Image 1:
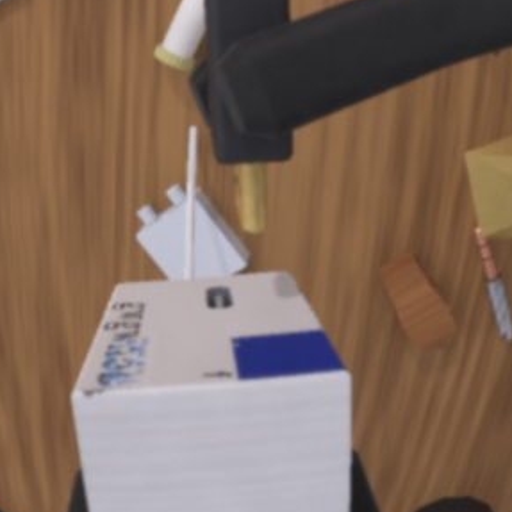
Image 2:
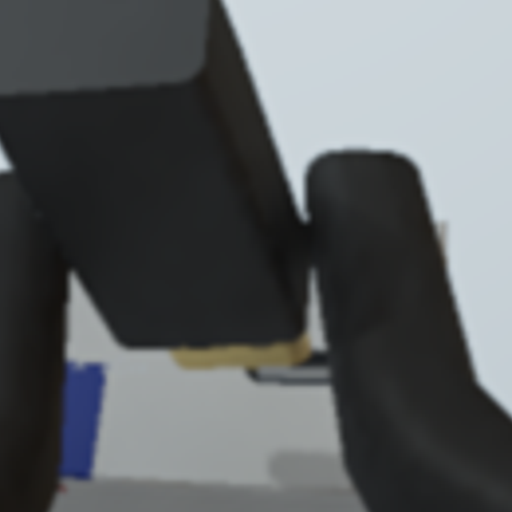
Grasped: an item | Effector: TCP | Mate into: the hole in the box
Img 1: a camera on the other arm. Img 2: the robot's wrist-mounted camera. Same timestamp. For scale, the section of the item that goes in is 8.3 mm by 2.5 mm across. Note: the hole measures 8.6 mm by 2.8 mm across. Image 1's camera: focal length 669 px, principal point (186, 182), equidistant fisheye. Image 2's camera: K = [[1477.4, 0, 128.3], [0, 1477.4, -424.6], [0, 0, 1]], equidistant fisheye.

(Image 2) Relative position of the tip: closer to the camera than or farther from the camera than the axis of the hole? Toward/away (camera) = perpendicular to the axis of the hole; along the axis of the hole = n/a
Closer

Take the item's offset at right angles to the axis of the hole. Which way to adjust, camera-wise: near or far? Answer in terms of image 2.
Far.

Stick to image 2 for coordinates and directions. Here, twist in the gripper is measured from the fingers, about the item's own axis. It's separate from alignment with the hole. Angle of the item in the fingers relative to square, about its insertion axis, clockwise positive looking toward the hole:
+7°

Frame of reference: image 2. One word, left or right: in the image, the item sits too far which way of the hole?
left

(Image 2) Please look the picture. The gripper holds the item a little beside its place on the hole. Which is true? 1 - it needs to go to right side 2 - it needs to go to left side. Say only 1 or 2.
1

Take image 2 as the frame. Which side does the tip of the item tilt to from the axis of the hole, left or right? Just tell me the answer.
Right

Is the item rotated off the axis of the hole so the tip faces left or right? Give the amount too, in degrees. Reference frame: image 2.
Right, 12°
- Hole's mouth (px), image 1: (219, 297)
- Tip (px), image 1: (251, 217)
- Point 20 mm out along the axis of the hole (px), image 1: (205, 108)
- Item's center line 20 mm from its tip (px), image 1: (244, 11)
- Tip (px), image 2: (242, 351)
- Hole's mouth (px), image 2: (310, 367)
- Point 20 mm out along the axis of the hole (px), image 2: (323, 203)
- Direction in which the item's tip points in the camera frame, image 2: [0.26, 0.82, 0.51]
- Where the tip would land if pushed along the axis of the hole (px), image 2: (242, 414)
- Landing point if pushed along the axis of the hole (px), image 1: (256, 305)

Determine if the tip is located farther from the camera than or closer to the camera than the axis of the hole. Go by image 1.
Closer
